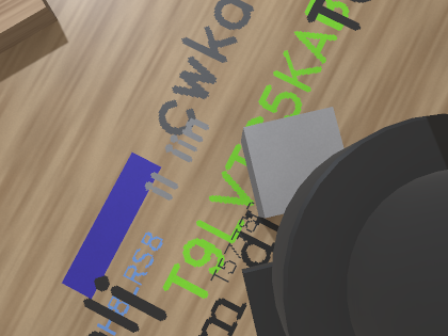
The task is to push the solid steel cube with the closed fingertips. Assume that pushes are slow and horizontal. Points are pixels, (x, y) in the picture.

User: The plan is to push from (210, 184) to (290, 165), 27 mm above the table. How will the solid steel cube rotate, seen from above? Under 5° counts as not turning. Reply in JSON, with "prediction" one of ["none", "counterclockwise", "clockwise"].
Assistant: {"prediction": "none"}
